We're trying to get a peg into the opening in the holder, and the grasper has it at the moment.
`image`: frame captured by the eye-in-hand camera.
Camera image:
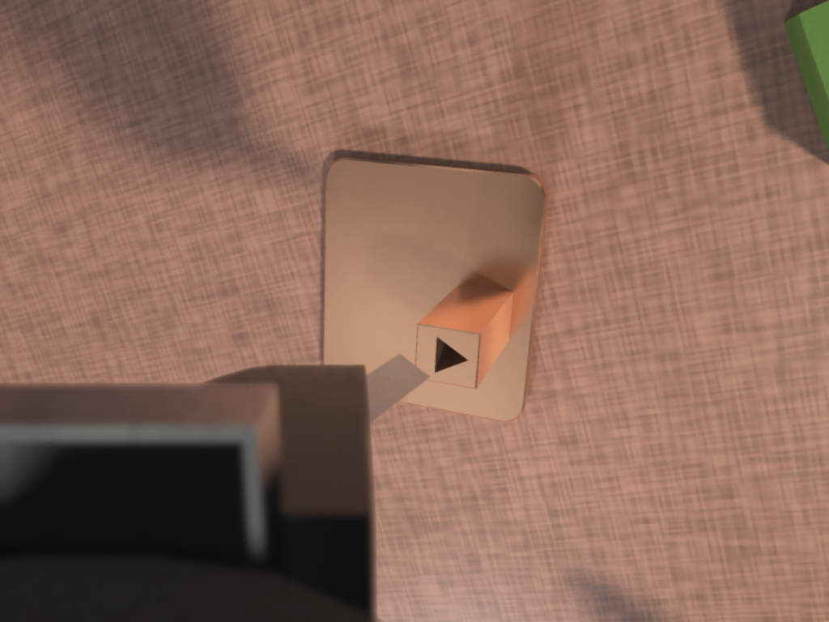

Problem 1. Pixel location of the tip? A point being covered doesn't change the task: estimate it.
[409, 373]
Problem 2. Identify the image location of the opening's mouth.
[446, 356]
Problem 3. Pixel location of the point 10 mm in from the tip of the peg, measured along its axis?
[388, 389]
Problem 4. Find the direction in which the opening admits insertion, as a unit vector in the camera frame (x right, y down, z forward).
[0.32, -0.28, 0.90]
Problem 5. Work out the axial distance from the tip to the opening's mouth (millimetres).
34.6
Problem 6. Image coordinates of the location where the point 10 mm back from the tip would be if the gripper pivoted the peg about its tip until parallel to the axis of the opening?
[393, 391]
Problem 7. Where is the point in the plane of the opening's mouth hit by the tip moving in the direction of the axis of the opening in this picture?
[454, 324]
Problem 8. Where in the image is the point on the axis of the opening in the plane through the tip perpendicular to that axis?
[401, 410]
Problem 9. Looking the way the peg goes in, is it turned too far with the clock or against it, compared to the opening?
Against it
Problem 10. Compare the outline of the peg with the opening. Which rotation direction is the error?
Counterclockwise
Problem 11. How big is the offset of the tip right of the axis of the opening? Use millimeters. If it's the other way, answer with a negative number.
2.0
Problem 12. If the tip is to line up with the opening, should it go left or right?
left
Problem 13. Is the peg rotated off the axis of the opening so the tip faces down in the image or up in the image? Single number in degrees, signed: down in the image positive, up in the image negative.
2
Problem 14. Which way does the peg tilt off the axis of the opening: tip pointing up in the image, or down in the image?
down
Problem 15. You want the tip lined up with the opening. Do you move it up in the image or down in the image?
down
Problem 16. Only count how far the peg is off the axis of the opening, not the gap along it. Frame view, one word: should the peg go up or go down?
down
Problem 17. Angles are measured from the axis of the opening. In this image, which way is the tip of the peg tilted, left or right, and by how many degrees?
Right, 7 degrees
